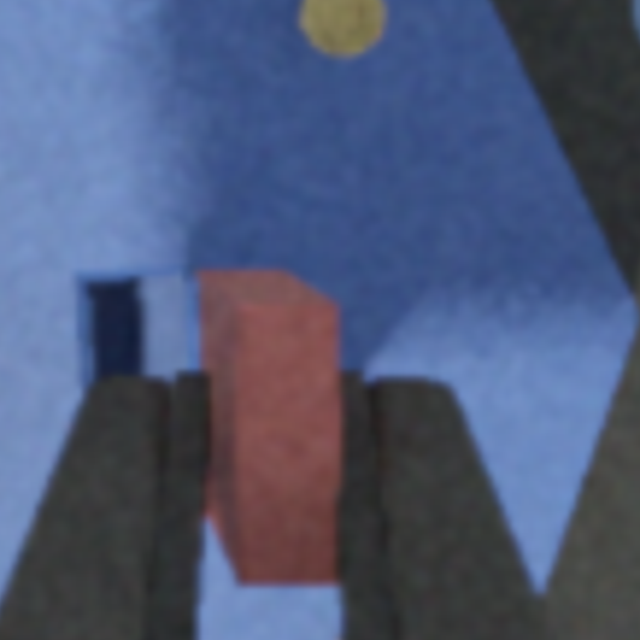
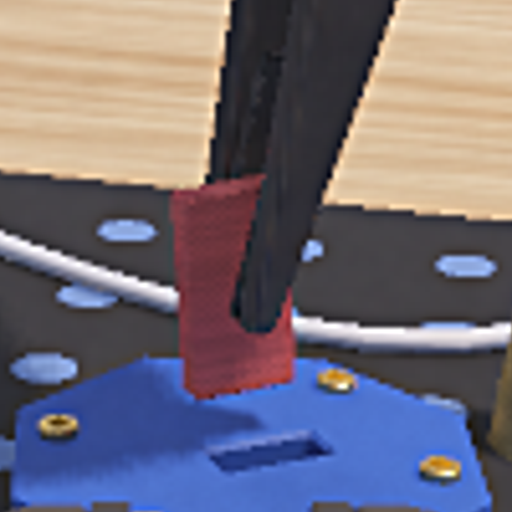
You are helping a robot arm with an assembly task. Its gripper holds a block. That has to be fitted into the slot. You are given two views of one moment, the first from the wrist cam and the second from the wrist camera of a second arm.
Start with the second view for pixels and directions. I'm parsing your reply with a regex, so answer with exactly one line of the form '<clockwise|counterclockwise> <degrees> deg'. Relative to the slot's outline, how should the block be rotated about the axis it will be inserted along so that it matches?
counterclockwise 3 deg
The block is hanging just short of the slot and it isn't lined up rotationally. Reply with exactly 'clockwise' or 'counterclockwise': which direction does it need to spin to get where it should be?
counterclockwise
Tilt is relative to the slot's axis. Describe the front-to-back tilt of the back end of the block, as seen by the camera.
Leaning away from the camera
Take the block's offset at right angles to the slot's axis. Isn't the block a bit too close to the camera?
No
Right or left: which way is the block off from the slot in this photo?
It's off to the left.
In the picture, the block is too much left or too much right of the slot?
Too much left
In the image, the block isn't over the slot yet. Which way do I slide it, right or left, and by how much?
Right, 4.5 mm
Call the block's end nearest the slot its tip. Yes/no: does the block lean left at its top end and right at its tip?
yes
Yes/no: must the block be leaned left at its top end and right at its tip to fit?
no
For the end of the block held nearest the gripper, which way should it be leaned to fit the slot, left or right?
right
